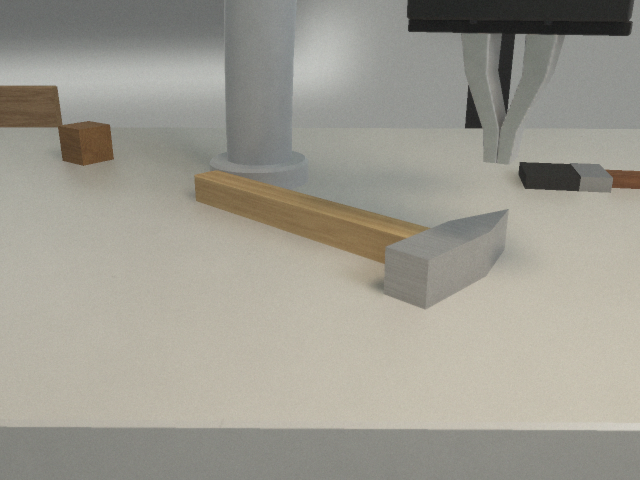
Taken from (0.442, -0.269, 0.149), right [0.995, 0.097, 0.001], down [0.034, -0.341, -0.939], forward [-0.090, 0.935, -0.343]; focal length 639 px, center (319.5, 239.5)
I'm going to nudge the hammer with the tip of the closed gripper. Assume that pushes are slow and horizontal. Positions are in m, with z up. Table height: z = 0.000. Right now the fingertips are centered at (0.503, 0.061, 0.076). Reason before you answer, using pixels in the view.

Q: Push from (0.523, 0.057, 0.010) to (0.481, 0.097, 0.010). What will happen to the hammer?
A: Center of mass: (429, 250)
Path: (528, 282) to (442, 252)
Looking along the push, its line passes 0.011 m right of the center of mass.
Pushing on the right turns it counterclockwise.
Answer: It slides, and turns counterclockwise by about 20° (seen from above).
